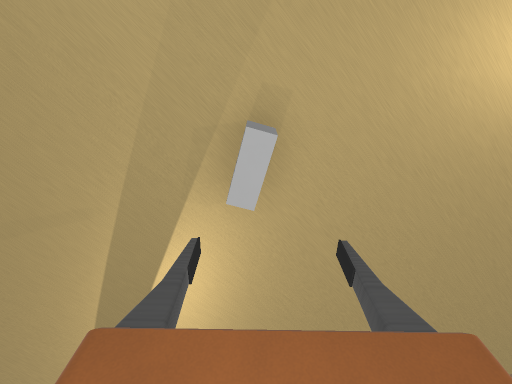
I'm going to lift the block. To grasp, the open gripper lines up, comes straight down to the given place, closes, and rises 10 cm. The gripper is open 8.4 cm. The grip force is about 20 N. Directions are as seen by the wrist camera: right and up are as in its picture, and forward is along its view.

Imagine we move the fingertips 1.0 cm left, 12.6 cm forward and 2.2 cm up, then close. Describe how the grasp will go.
A finger catches its edge, and pushes it aside.

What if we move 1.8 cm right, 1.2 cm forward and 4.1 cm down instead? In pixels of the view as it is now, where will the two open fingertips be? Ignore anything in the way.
[231, 303] and [358, 305]

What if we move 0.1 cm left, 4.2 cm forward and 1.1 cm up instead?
[210, 219] and [319, 221]

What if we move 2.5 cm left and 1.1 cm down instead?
[159, 262] and [295, 264]

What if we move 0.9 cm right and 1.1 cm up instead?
[215, 227] and [352, 229]

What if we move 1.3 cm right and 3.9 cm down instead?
[222, 308] and [359, 310]

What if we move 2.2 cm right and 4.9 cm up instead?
[236, 165] and [372, 168]

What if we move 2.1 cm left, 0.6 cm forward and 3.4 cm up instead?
[169, 189] and [301, 192]

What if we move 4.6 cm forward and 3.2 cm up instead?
[212, 192] and [319, 194]
